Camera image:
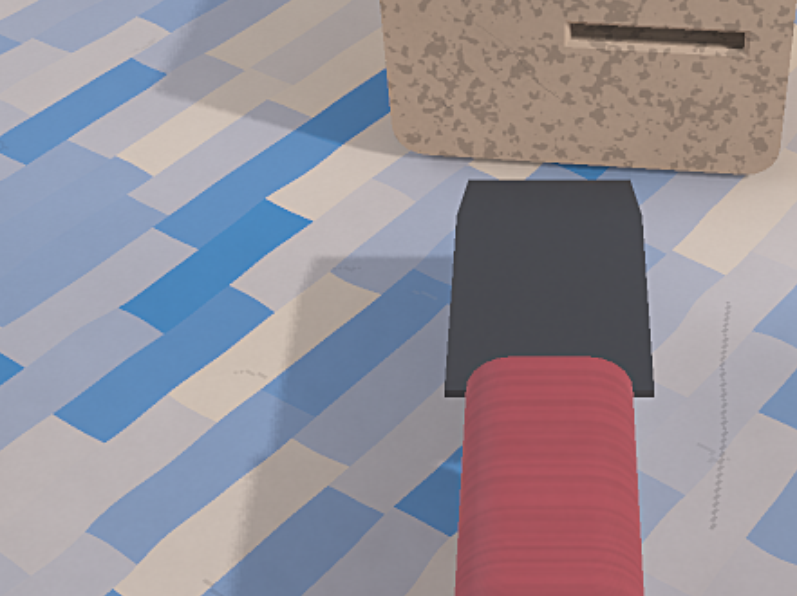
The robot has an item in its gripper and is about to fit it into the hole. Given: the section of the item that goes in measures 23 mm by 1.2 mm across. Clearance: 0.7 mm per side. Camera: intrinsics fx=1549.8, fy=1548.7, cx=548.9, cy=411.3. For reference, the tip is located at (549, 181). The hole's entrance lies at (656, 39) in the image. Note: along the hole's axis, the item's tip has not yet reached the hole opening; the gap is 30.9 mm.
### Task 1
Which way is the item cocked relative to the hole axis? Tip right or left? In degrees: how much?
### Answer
left, 7°

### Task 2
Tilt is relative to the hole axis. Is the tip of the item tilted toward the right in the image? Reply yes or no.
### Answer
no
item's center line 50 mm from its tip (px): (549, 465)
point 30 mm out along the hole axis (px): (639, 164)
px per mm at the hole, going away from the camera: 6.3
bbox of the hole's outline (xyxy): [569, 25, 745, 52]
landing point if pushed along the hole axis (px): (575, 52)
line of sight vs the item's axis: 36°

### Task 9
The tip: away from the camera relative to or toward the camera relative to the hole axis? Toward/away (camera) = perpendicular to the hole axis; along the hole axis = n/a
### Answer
away

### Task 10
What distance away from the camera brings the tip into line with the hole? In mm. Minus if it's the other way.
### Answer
-4.3

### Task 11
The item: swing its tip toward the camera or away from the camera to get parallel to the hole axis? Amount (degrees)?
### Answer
toward, 1°

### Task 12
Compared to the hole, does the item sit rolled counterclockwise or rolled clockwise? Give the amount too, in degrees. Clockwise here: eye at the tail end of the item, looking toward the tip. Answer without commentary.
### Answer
clockwise, 1°
